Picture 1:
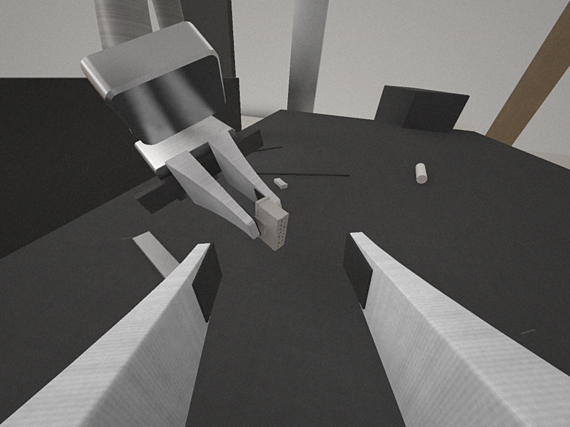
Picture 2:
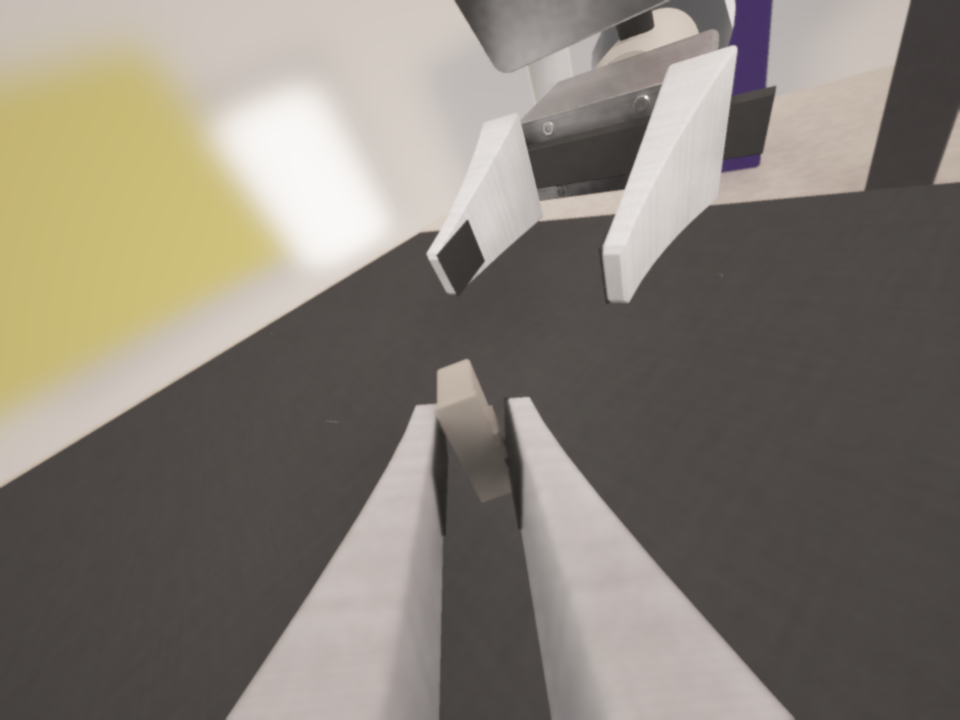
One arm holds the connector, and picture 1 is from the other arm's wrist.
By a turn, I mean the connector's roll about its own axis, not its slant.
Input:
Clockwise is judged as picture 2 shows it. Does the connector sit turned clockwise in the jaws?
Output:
no
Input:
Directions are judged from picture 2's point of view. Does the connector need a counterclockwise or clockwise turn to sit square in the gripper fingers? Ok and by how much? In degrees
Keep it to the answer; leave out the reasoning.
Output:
clockwise, 17°
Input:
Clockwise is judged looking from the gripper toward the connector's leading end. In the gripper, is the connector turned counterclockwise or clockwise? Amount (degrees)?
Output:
counterclockwise, 17°
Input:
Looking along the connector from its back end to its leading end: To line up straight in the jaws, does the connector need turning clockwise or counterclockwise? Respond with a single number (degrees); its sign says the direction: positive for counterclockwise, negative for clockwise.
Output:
-17
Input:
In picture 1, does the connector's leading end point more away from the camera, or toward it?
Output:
toward
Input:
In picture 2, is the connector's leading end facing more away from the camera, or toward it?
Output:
away
